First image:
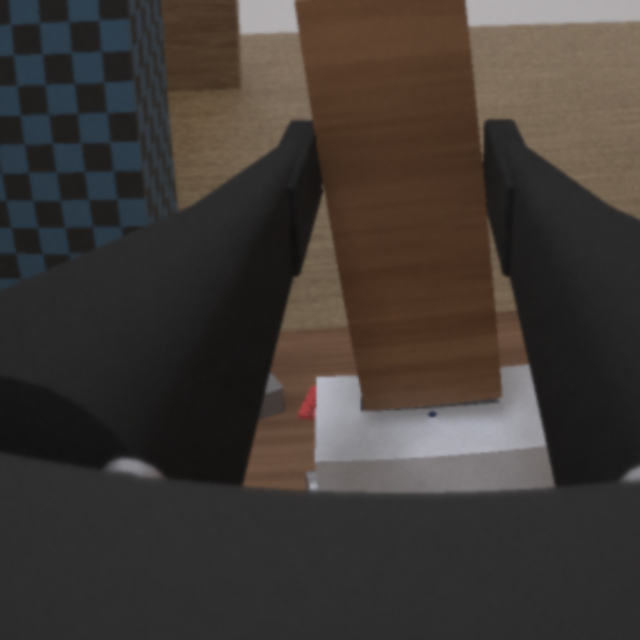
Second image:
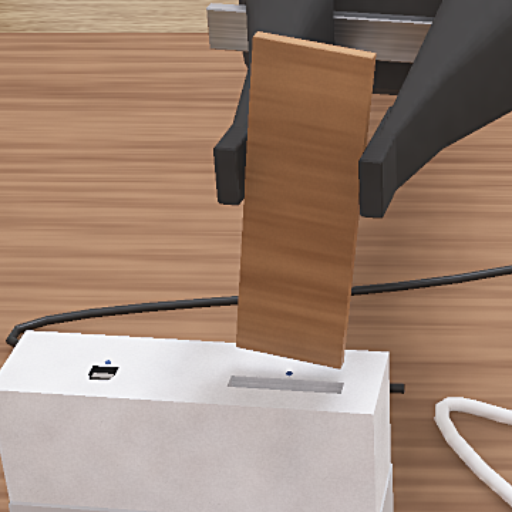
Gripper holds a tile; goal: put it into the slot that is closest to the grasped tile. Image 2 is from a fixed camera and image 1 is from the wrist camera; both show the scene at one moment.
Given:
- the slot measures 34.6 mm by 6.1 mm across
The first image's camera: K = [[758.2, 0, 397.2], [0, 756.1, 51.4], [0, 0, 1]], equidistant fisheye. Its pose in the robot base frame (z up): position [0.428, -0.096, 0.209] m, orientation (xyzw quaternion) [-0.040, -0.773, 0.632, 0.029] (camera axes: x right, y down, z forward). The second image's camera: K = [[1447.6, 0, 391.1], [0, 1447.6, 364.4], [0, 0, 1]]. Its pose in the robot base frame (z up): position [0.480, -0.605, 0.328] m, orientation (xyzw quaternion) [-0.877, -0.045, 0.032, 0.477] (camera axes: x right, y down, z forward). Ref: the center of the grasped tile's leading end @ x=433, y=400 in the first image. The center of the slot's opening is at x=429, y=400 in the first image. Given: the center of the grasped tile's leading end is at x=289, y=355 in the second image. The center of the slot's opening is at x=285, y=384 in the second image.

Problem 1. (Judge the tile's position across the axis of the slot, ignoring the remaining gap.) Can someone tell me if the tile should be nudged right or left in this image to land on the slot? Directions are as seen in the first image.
It should be nudged left.

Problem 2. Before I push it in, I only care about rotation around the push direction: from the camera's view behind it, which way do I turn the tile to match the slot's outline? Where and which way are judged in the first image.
Counterclockwise

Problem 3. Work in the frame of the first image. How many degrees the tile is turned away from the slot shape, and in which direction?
5° clockwise

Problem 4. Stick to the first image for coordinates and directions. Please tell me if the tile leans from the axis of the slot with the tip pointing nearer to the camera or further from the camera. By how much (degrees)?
further, 1°

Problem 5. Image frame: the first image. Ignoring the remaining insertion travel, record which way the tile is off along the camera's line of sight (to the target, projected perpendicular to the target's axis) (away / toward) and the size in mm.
Toward, 7.3 mm

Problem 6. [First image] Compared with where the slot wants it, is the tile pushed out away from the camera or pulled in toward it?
Pulled in

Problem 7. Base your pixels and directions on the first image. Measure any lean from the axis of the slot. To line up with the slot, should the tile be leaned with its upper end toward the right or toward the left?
Its upper end should be leaned toward the right.

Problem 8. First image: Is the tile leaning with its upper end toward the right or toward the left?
Its upper end is leaning toward the left.

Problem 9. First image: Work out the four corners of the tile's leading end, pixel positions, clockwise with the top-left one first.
x=365, y=401, x=500, y=387, x=502, y=397, x=364, y=411

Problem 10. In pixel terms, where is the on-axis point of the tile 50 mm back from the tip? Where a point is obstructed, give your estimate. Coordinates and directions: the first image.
x=408, y=216

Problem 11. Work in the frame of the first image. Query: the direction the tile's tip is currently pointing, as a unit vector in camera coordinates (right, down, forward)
[0.12, 0.97, 0.21]

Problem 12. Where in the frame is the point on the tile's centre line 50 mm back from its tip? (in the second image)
x=301, y=207

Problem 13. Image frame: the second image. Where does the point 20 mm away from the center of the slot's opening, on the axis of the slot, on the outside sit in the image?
x=282, y=327

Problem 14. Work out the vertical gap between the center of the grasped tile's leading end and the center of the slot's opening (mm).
5.8 mm

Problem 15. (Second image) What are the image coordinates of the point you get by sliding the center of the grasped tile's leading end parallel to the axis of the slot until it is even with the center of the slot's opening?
x=290, y=371

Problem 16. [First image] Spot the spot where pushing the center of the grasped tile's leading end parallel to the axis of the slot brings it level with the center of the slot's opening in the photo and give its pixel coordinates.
x=432, y=418

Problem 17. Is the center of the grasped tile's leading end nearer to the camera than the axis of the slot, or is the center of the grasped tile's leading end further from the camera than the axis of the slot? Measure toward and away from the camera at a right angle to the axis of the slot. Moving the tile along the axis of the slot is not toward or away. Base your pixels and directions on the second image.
further
